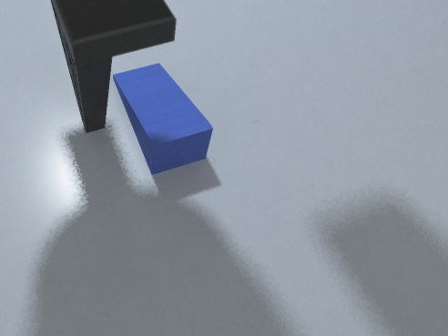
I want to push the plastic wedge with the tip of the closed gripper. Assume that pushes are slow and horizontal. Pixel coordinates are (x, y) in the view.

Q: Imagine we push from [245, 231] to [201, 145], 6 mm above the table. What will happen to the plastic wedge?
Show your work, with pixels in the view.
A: In the view, it goes mostly up.
The center of mass is at [161, 117].
The push's line passes right of the center of mass.
Pushing up, right of the center of mass, turns it counterclockwise.
Answer: It slides, and turns counterclockwise by about 10° (seen from above).
